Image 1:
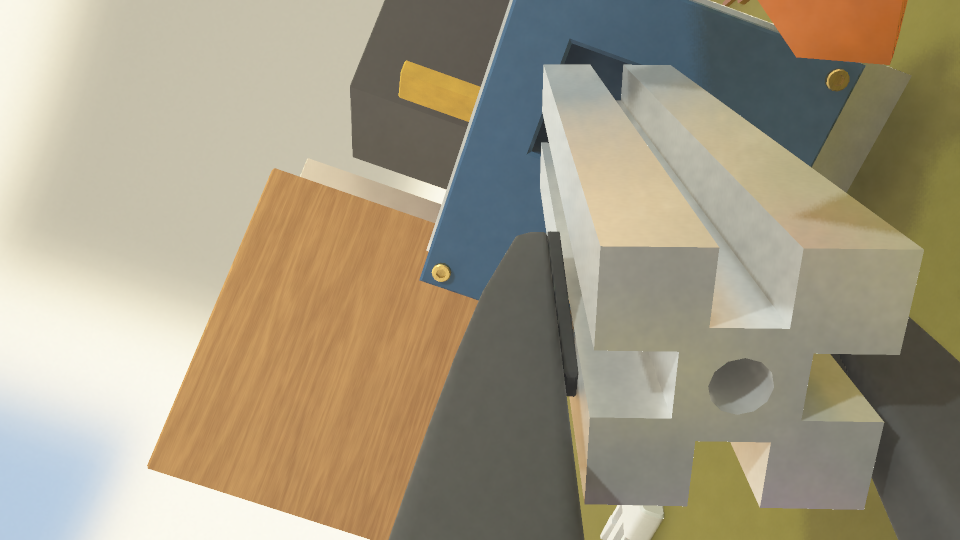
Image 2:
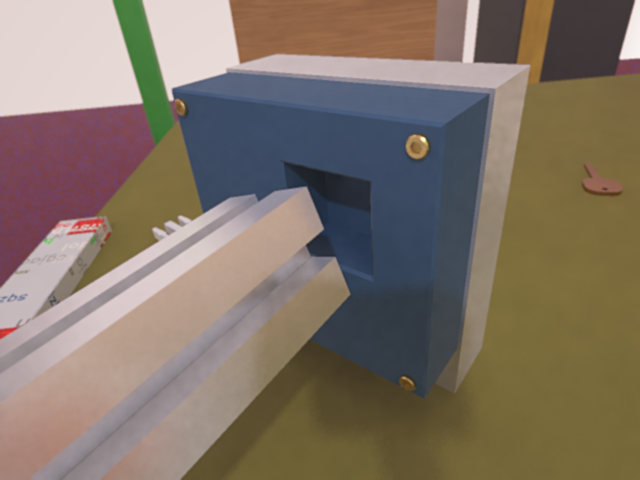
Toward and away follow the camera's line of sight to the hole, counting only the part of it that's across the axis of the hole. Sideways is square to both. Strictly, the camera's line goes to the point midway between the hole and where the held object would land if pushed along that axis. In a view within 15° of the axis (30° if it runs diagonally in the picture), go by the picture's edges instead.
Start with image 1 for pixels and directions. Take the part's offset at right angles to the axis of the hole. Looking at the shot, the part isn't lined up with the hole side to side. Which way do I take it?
Right
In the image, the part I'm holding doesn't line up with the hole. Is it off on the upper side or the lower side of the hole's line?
upper
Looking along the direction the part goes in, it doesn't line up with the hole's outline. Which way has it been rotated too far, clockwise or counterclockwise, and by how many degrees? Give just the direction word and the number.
counterclockwise 19
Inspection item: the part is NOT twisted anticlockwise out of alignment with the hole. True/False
False
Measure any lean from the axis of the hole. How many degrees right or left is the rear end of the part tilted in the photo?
3° right.
